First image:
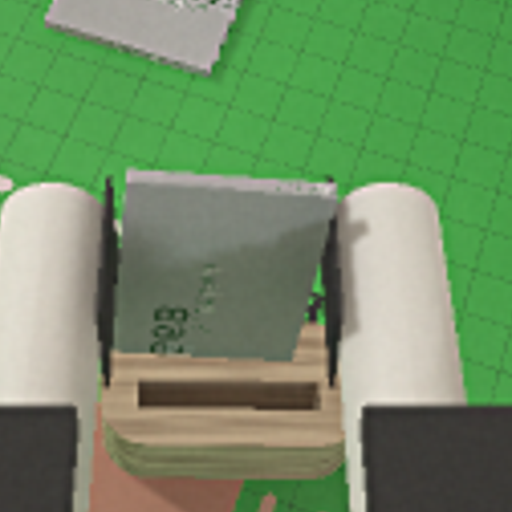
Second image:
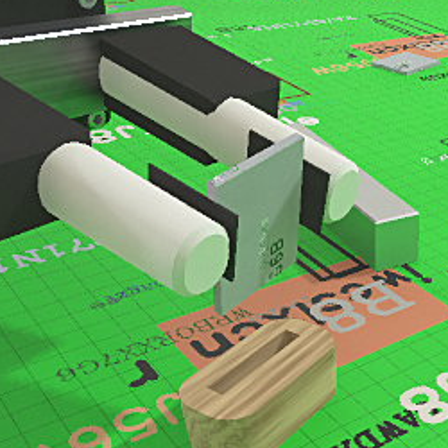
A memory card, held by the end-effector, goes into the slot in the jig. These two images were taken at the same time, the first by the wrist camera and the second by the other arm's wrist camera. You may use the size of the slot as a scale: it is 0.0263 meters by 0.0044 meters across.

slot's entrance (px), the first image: (229, 394)
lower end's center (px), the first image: (201, 351)
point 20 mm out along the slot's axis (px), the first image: (237, 336)
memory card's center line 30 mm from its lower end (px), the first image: (231, 194)
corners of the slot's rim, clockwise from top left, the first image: (138, 379), (319, 381), (320, 410), (137, 407)
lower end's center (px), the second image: (257, 285)
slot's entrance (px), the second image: (255, 360)
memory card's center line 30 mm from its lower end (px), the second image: (258, 166)
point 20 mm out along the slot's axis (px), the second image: (244, 284)
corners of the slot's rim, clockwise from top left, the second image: (206, 387), (285, 329), (300, 335), (222, 394)
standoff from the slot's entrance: 17.2 mm
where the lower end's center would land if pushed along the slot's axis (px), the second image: (265, 348)
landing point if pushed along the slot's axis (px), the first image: (197, 400)
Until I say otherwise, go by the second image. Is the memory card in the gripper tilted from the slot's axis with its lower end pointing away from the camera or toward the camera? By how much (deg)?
away, 12°
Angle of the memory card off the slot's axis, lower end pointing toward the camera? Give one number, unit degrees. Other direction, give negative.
-12
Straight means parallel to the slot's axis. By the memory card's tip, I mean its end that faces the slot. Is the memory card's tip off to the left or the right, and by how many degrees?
The left, 6°
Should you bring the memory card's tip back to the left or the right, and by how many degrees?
The right, 6°
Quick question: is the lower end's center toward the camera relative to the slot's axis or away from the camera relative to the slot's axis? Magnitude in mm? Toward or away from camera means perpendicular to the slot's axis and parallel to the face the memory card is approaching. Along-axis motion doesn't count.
away, 3.9 mm
